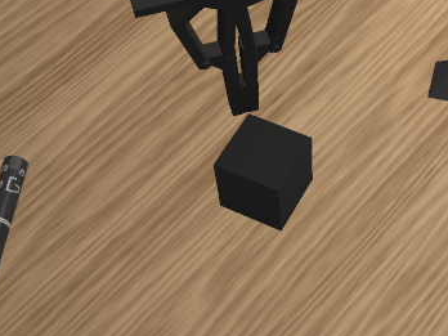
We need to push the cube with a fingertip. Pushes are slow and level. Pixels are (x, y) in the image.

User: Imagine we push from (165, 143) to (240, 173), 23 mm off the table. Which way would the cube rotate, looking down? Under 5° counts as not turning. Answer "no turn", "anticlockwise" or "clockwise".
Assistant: anticlockwise
